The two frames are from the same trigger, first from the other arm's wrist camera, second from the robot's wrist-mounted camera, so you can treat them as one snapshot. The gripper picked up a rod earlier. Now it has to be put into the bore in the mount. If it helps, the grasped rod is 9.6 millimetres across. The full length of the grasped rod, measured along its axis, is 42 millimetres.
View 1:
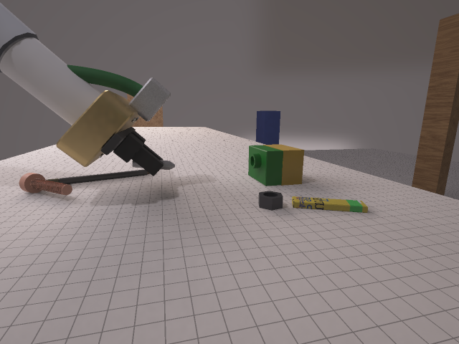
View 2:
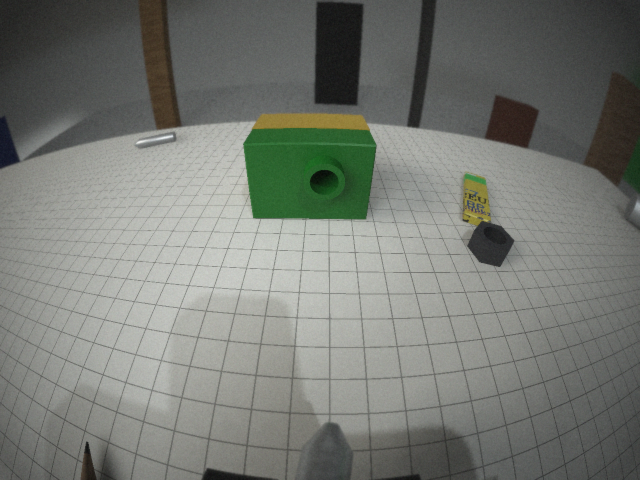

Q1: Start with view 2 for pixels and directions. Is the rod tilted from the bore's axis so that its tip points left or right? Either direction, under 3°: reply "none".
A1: Right

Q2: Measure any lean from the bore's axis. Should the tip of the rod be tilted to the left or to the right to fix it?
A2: The tip should be tilted to the left.

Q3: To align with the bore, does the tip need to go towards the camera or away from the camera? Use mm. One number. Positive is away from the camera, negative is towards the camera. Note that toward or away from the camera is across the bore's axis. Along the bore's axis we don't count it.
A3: -1.8
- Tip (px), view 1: [174, 165]
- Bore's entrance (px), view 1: [252, 161]
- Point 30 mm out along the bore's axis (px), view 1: [226, 162]
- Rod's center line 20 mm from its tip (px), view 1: [155, 164]
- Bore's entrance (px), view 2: [324, 182]
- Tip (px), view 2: [331, 424]
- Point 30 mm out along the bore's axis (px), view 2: [326, 230]
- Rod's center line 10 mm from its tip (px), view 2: [323, 472]
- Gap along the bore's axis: 86.4 mm
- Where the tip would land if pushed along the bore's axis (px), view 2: [323, 186]
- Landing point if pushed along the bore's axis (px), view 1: [252, 162]

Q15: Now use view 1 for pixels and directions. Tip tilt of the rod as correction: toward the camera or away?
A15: As correction, the tip should be tilted 8.6° away from the camera.
